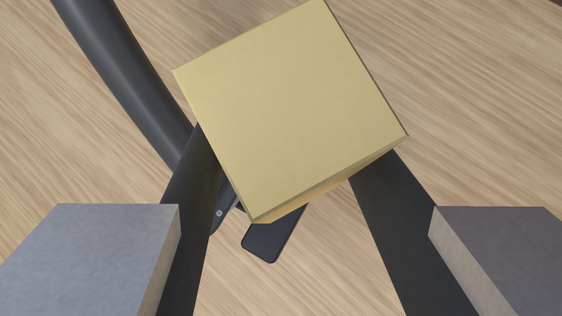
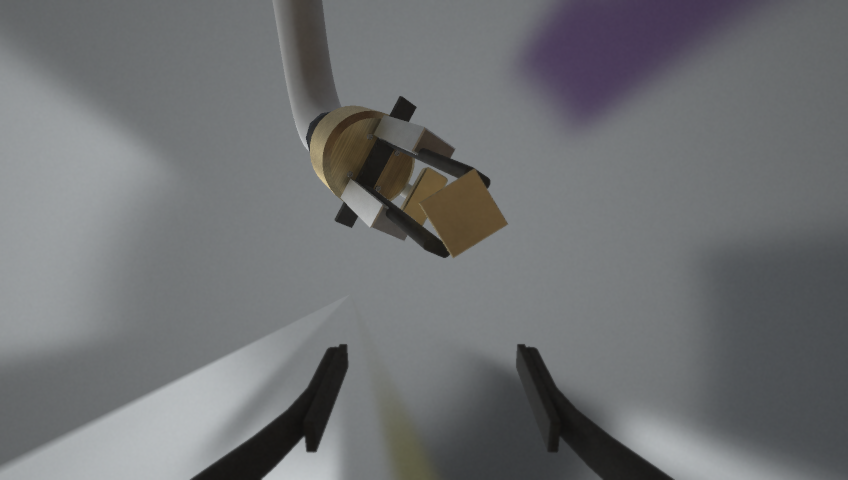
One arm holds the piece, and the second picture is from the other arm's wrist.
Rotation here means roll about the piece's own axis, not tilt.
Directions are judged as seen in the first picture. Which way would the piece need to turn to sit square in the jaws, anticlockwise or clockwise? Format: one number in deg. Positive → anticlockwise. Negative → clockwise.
-29

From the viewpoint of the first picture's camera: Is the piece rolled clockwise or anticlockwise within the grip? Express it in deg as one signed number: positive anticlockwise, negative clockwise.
29

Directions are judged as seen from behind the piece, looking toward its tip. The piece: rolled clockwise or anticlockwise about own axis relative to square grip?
anticlockwise

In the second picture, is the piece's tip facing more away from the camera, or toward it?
toward

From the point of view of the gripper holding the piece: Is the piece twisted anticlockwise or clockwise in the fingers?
anticlockwise
